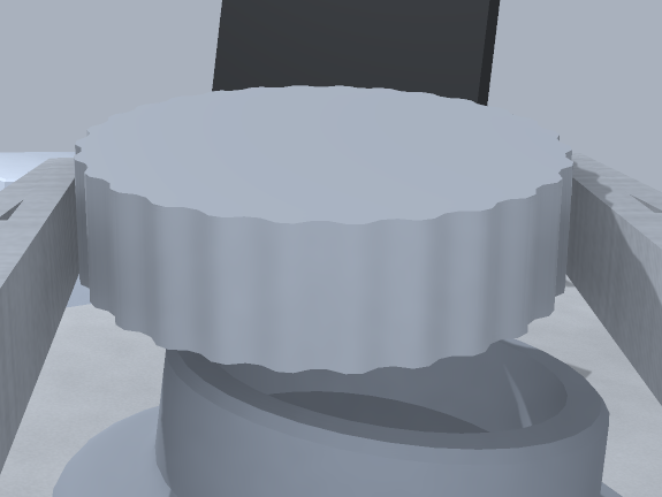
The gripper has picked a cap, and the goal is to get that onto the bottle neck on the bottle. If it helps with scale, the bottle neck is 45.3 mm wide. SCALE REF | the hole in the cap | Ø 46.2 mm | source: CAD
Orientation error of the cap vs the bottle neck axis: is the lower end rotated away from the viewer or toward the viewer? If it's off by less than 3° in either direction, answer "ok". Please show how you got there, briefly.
If it were straight, the cap would be seen about 78° from end-on
It's seen about 68° from end-on
Its top leans 78 - 68 = 10° toward the viewer, so its lower end points away from the viewer
Answer: away

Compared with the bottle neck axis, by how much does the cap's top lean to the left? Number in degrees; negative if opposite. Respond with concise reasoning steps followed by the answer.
Lower end at [319, 253]
10 mm back along its center line: [320, 166]
If it were straight, that would be at [330, 163]
The difference has a component of 8.6 px to the left
At about 9.19 px/mm, that's 8.6 / 9.19 = 0.9 mm
Its top leans asin(0.9 / 10) = 5° that way, so its lower end points to the right
Answer: 5

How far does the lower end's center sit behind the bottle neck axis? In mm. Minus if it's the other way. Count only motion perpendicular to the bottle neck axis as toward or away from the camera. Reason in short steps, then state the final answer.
Lower end at [319, 253], bottle neck at [383, 358]
Gap along the axis ≈ 9.1 mm
Pushed straight on, it lands at [310, 334]
Its miss has a component of 13.2 px away from the viewer
Scale that way ≈ 2.8 px/mm
Offset = 13.2 / 2.8 = 4.7 mm
Answer: 4.7
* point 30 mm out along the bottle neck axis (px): [417, 74]
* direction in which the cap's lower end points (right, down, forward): [0.00, 0.98, 0.21]
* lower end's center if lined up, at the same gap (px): [393, 272]
